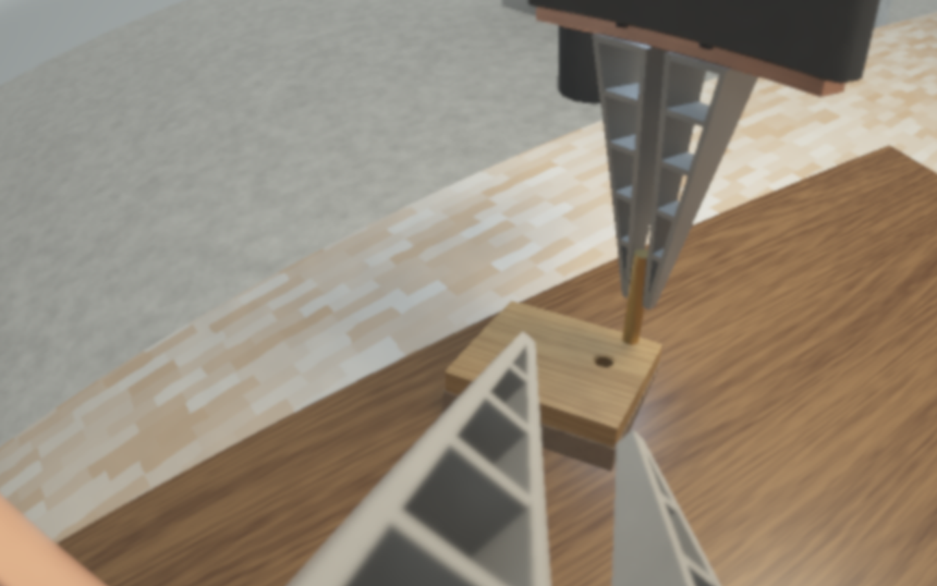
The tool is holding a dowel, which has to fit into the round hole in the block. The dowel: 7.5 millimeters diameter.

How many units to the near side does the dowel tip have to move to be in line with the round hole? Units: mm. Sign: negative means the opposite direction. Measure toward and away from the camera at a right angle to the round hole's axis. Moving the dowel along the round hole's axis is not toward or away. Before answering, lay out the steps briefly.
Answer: Tip at (630, 340), round hole at (604, 360)
Gap along the axis ≈ 3.8 mm
Pushed straight in, it lands at (629, 347)
Its miss has a component of 16.7 px to the far side
Scale that way ≈ 1.4 px/mm
Offset = 16.7 / 1.4 = 11.9 mm
So: 11.9

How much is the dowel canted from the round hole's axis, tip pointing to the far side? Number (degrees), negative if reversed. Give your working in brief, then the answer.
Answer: If it were straight, the dowel would be seen about 55° from end-on
It's seen about 55° from end-on
Its back end leans 55 - 55 = 0°
So: 0
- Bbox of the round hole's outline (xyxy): [594, 354, 613, 366]
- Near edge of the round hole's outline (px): (603, 366)
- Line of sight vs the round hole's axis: 53 degrees
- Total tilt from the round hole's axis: 0 degrees
